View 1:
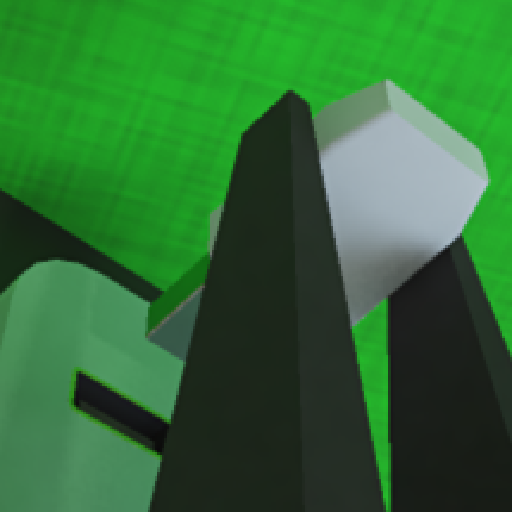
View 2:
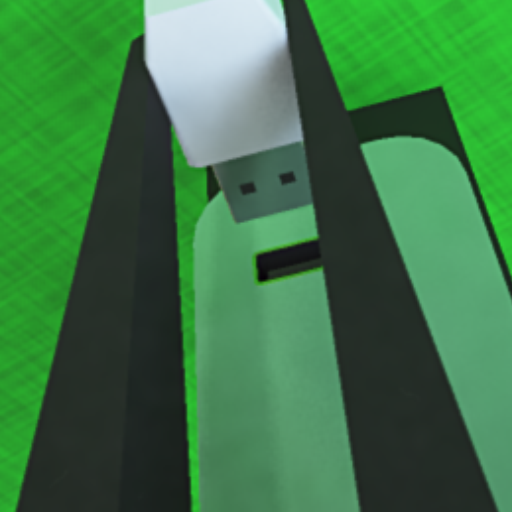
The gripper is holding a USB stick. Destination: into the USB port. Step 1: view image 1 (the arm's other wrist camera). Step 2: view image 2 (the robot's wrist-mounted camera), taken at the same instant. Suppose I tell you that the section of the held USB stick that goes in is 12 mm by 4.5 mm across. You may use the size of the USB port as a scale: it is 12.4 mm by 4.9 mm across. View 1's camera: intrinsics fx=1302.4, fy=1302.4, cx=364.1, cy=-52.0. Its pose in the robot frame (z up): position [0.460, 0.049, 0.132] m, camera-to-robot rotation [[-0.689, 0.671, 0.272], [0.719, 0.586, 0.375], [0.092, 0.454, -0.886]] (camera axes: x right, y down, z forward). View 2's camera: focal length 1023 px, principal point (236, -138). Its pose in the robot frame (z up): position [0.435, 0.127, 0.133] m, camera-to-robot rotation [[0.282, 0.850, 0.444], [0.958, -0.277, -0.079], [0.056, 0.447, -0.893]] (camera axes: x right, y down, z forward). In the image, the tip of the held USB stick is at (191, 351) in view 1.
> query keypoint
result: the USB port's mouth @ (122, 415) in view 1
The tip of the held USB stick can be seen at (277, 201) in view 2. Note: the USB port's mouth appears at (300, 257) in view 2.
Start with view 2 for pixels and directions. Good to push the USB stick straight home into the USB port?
Yes. It's lined up and straight, so guide it straight in.
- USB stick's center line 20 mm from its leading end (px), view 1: (326, 230)
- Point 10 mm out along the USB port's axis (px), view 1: (185, 358)
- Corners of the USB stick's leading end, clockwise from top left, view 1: (146, 307), (236, 362), (236, 395), (143, 339)
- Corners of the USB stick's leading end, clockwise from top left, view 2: (233, 200), (319, 177), (323, 202), (235, 225)
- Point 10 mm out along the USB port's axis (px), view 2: (280, 206)
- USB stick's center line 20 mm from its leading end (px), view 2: (235, 87)
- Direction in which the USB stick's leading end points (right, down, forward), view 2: [0.28, 0.85, 0.44]
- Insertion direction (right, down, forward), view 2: [0.28, 0.85, 0.44]
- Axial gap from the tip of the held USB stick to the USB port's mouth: 11.0 mm
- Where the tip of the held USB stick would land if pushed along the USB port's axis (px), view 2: (299, 258)
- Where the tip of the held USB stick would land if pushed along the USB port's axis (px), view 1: (121, 414)
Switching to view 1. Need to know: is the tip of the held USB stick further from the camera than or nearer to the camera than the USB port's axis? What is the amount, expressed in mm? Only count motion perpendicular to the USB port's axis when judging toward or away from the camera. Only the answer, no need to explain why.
0.1 mm nearer
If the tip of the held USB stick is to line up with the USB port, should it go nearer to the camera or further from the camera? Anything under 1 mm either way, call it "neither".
neither
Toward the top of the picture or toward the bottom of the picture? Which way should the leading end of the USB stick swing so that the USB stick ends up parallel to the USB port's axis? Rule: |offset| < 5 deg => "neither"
neither
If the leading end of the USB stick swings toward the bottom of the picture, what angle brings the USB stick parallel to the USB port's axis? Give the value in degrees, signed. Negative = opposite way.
0
